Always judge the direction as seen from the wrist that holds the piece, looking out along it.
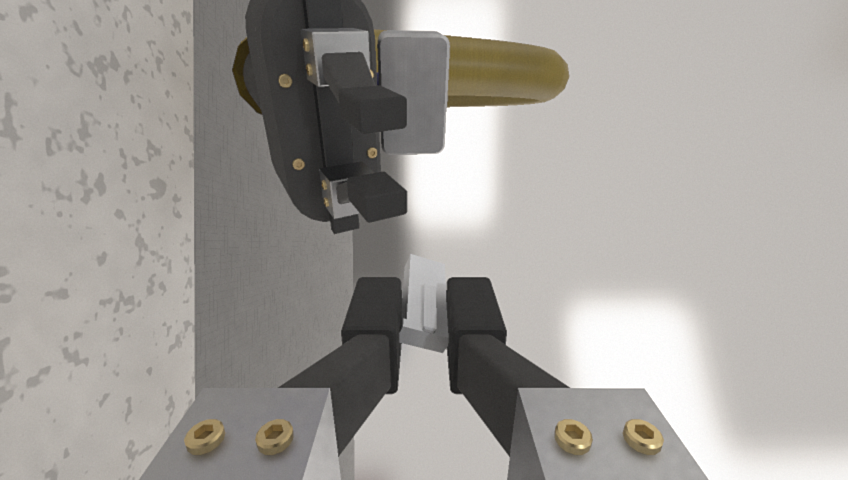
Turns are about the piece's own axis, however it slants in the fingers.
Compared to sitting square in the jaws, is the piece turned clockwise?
Yes

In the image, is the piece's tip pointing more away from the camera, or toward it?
Away

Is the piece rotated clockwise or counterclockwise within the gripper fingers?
Clockwise
